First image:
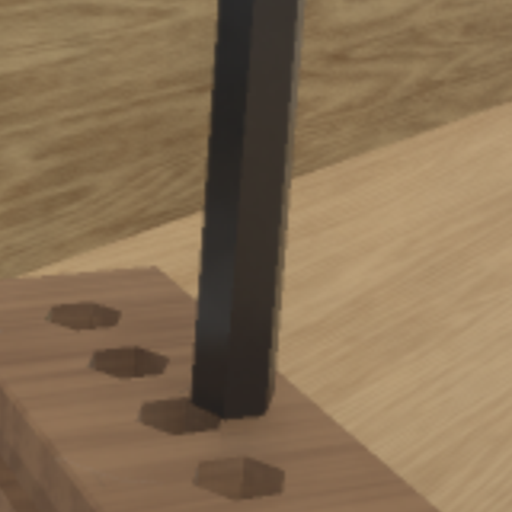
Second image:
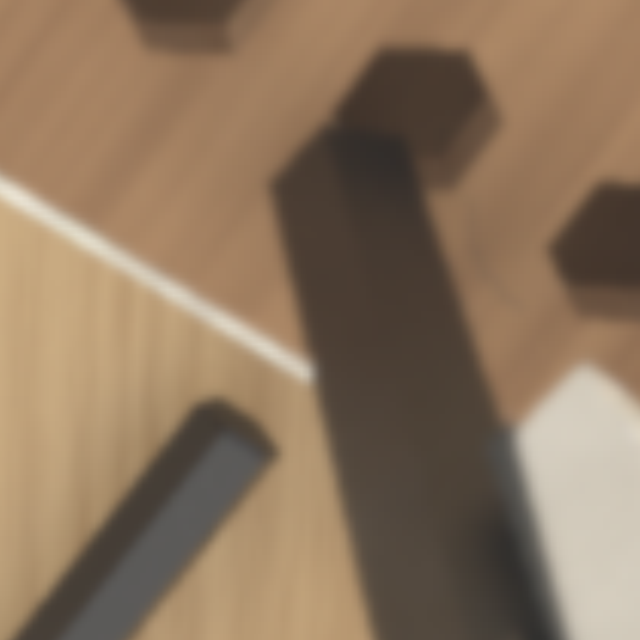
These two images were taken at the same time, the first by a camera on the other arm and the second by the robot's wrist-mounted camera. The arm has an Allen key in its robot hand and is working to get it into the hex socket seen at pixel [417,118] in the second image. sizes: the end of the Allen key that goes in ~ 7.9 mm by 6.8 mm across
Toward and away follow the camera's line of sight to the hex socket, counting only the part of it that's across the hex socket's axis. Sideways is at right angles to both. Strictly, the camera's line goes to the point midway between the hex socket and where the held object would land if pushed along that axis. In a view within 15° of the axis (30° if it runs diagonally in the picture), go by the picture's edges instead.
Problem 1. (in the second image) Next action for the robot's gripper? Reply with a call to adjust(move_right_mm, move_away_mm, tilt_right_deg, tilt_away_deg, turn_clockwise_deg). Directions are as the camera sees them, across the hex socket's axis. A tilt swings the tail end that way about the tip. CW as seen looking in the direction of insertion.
adjust(4.2, -2.0, 1, 3, -6)
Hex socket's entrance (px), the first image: (180, 415)
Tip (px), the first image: (232, 402)
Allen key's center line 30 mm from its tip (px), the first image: (256, 78)
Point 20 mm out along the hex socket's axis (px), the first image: (194, 196)
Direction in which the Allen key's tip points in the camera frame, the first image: [-0.07, 0.98, 0.18]
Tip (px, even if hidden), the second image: (348, 193)
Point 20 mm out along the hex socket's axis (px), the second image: (482, 283)
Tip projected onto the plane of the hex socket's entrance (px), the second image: (345, 186)
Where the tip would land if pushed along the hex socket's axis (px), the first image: (231, 413)
